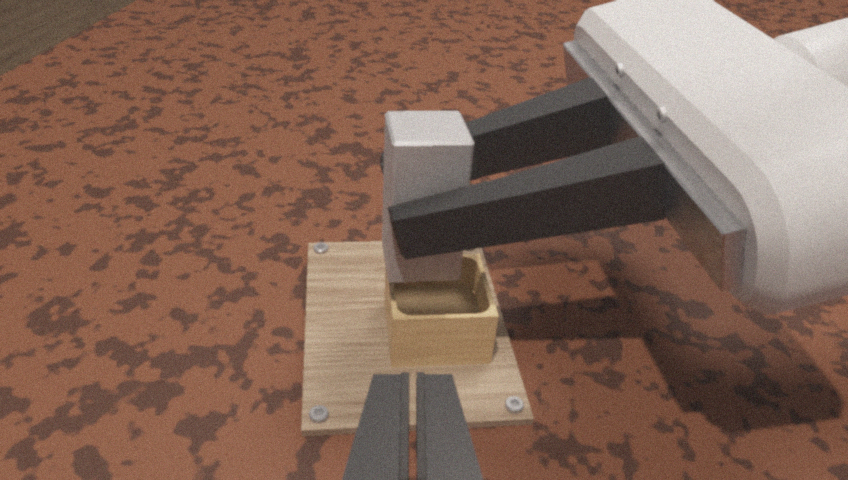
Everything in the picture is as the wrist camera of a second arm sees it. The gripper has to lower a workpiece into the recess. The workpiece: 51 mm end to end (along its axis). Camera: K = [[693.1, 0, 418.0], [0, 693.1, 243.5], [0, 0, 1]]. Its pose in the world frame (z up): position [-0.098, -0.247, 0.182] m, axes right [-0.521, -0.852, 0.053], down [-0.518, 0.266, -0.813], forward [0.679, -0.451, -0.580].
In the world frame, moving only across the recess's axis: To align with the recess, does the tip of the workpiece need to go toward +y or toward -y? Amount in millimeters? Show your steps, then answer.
Move to the right ≈ 7.5 mm, along [-0.57, -0.82, 0.00]
Move further from the camera ≈ 1.2 mm, along [0.82, -0.57, 0.00]
y: 7.5 × -0.82 + 1.2 × -0.57 = -6.8 mm
Final answer: -y, 6.8 mm
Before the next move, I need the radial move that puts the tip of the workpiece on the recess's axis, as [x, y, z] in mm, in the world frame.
[-3.3, -6.8, 0.0]
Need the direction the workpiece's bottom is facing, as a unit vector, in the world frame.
[-0.04, 0.02, -1.00]
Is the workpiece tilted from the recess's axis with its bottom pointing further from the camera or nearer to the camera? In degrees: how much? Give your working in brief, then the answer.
Bottom at [419, 262]
50 mm back along its center line: [427, 129]
If it were straight, that would be at [428, 132]
The difference has a component of 3.1 px further from the camera
At about 1.45 px/mm, that's 3.1 / 1.45 = 2.1 mm
Its back end leans asin(2.1 / 50) = 2° that way, so its bottom points nearer to the camera
Final answer: Nearer, 2 degrees
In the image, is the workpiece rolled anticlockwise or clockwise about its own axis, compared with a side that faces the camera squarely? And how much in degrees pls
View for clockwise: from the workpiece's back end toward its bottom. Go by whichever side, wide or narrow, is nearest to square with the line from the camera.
Anticlockwise, 10 degrees
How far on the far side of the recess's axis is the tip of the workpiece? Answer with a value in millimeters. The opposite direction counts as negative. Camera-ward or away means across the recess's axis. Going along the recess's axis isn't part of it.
-1.2
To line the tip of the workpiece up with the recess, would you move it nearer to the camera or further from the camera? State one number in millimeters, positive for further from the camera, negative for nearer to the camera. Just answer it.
+1.2
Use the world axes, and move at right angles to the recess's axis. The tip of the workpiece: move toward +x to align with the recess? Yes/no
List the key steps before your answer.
Move to the right ≈ 7.5 mm, along [-0.57, -0.82, 0.00]
Move further from the camera ≈ 1.2 mm, along [0.82, -0.57, 0.00]
x: 7.5 × -0.57 + 1.2 × 0.82 = -3.3 mm
Final answer: No
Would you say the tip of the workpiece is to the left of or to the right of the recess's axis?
Left
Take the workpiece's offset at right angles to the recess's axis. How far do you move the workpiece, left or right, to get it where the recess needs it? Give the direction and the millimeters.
7.5 mm right
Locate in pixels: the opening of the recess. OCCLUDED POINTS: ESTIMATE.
[439, 284]
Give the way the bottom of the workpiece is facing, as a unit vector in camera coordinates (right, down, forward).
[-0.05, 0.84, 0.54]
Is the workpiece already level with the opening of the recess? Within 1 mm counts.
No
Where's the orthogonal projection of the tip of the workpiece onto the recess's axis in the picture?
[441, 261]
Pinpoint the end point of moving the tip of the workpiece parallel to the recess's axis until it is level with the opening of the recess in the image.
[418, 284]
